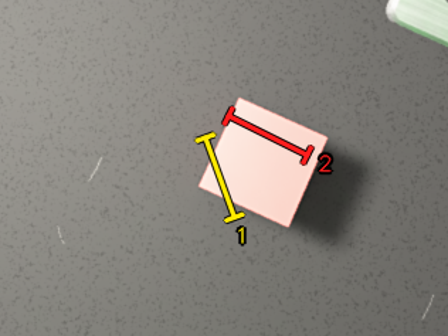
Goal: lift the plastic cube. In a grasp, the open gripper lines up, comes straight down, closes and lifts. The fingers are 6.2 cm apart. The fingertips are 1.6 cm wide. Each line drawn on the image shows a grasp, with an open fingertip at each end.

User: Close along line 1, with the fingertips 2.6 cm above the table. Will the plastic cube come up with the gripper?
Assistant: No.
